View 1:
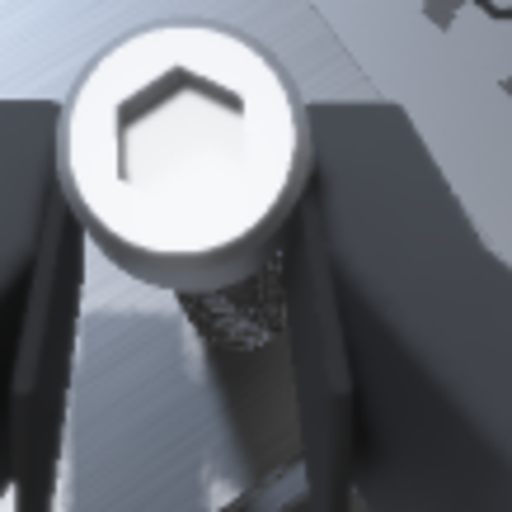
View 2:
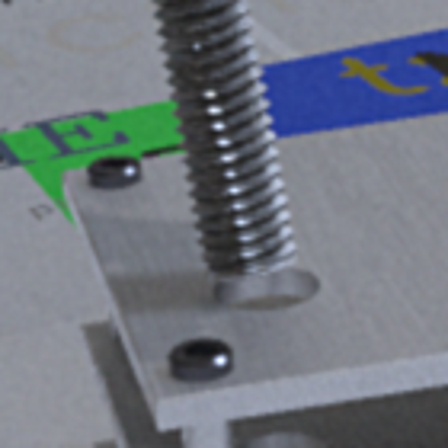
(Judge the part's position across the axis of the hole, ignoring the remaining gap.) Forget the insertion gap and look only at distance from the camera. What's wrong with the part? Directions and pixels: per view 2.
Too far from the camera.
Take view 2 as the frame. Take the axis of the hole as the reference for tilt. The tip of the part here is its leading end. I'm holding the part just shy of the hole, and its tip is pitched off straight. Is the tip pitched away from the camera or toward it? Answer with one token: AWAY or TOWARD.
TOWARD
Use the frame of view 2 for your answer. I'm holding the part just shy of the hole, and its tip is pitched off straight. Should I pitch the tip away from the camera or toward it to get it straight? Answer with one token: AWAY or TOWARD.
AWAY
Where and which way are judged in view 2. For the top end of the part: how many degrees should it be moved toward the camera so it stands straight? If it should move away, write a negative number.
+8°
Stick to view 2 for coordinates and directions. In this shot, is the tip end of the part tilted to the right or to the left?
It's tilted to the right.
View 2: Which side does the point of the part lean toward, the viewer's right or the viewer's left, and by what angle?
The viewer's right, 6°
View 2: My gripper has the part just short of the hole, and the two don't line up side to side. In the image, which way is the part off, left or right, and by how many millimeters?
Left, 1 mm
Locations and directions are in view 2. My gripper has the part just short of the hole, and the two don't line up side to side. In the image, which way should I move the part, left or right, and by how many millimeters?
Right, 1 mm
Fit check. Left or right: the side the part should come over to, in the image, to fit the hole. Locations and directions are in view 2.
Right
